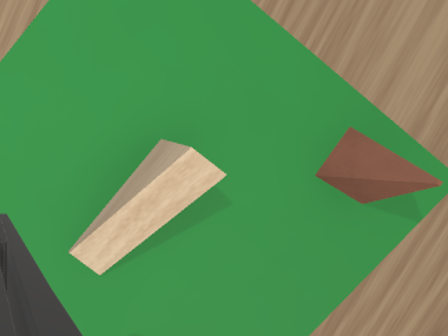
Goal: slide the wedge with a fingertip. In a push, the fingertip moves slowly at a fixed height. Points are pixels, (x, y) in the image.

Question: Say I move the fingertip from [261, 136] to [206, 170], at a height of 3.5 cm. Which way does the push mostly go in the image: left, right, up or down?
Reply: left

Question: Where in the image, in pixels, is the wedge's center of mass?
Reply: [151, 196]

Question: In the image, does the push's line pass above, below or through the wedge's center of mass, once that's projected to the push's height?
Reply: Through it

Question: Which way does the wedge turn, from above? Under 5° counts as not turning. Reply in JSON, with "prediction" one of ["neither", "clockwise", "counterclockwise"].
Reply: {"prediction": "neither"}
